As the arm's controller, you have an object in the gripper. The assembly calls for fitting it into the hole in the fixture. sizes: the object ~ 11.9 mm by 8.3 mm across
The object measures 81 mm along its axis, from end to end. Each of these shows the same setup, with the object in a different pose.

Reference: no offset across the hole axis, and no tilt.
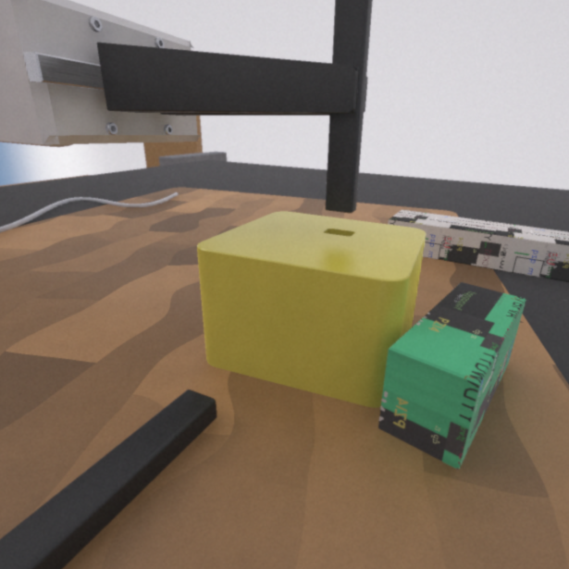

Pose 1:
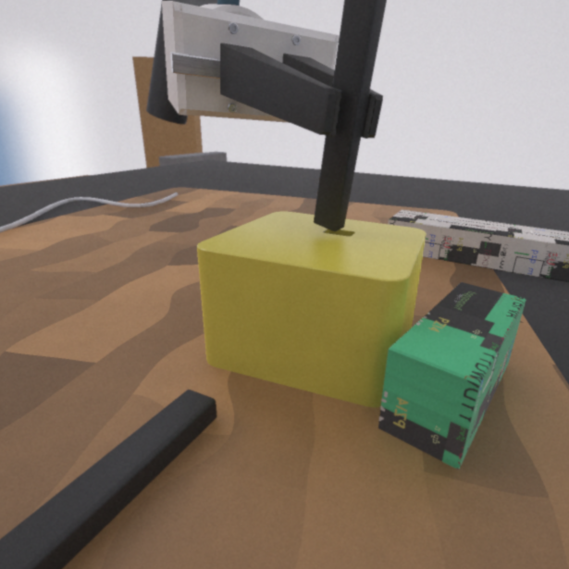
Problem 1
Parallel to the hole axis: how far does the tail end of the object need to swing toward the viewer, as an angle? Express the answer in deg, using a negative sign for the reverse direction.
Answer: -10
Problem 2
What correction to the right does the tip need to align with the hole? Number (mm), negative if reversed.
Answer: 4.7
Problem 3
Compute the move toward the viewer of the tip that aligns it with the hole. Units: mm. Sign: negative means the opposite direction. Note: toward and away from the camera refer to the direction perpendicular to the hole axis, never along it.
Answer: -0.3
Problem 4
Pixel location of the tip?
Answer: [328, 224]
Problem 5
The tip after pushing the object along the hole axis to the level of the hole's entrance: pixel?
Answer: [328, 231]

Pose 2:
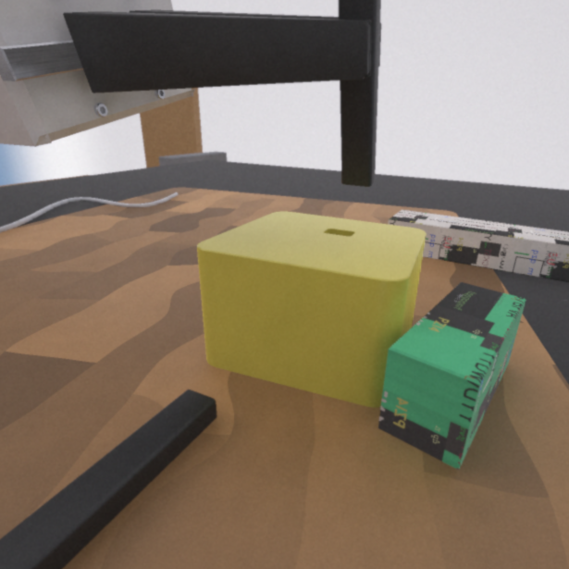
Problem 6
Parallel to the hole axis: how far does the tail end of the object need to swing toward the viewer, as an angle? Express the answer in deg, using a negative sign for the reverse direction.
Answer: -14
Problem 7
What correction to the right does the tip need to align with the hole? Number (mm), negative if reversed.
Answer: -6.3
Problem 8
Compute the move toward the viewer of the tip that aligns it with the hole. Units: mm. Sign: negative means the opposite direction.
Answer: -6.8
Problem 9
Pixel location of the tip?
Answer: [358, 182]
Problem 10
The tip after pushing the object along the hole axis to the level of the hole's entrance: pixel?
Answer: [354, 237]

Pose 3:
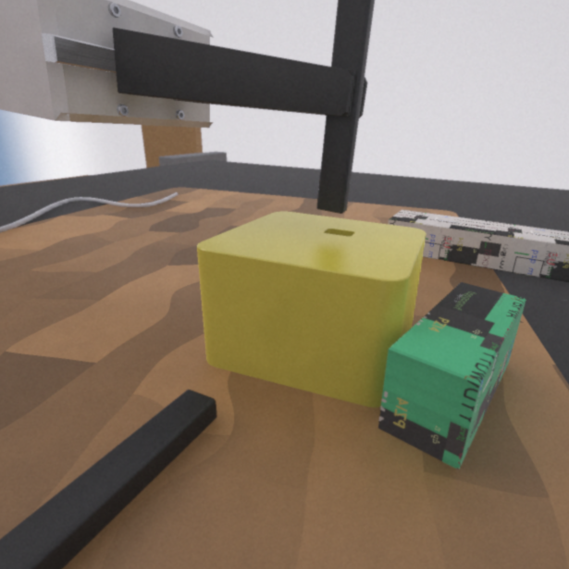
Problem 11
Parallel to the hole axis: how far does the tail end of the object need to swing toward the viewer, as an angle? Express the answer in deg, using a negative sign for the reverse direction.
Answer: -1
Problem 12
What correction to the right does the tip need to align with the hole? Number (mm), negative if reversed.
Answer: 3.8
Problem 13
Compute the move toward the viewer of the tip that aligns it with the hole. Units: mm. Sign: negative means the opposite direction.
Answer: 3.8
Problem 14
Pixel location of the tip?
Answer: [331, 209]
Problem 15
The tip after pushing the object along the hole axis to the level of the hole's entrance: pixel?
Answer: [330, 229]

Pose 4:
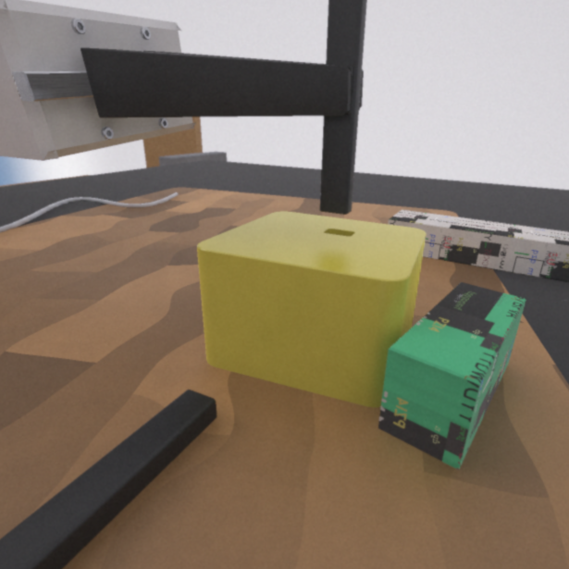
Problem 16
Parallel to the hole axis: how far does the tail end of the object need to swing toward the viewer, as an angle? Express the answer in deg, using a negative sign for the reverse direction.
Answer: 0
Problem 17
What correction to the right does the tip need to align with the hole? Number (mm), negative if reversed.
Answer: 2.0
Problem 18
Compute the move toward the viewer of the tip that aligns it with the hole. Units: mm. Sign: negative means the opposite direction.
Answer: -4.1
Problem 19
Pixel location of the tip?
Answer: [335, 211]
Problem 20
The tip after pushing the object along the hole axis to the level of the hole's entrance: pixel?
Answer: [334, 234]

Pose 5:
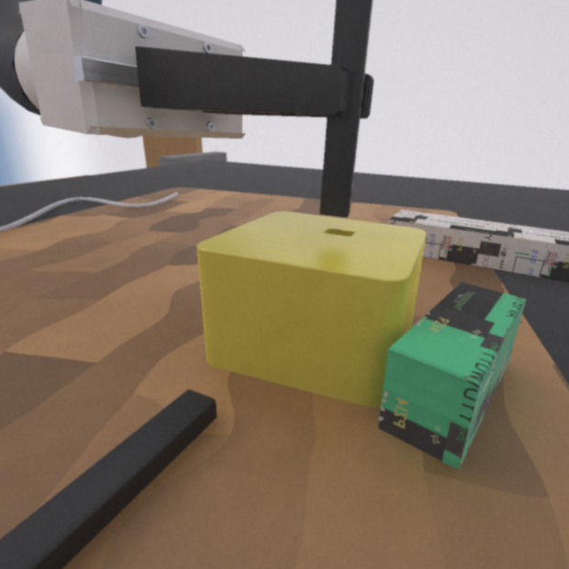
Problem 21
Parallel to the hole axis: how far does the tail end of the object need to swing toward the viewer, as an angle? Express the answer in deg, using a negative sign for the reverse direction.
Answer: -1
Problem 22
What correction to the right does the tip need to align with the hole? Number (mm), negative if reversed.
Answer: 2.4
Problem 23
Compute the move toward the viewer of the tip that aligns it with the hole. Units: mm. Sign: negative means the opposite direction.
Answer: -3.8
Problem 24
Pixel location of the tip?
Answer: [334, 214]
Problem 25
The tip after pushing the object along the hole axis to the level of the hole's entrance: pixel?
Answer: [333, 234]

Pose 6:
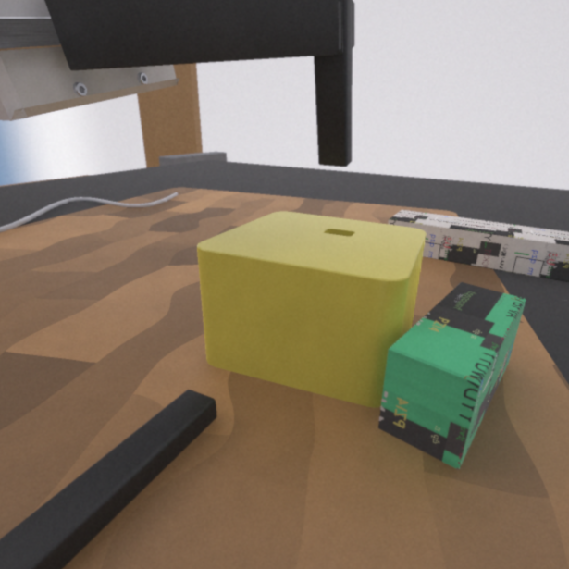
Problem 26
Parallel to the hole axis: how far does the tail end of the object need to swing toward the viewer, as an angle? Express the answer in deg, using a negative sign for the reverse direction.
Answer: -12
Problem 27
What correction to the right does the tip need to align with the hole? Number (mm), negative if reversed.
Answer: 3.3
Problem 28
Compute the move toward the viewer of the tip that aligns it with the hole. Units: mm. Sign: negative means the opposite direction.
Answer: -3.4
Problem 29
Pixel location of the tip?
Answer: [335, 163]
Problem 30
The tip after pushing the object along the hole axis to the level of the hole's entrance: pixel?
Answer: [331, 233]

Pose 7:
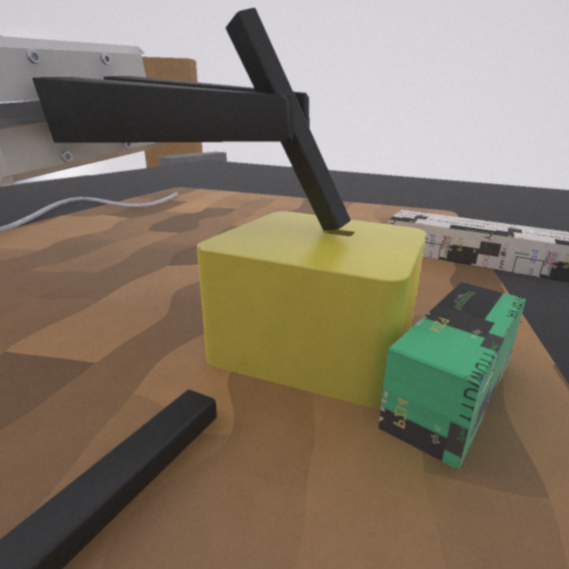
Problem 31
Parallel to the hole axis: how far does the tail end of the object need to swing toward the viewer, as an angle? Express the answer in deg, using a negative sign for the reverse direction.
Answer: -2
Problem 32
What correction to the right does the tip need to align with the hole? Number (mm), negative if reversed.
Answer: 1.1
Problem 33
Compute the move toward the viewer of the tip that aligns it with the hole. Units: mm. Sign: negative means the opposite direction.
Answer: -1.3
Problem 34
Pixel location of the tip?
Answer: [337, 225]
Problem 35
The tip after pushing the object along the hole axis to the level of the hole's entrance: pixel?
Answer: [336, 232]
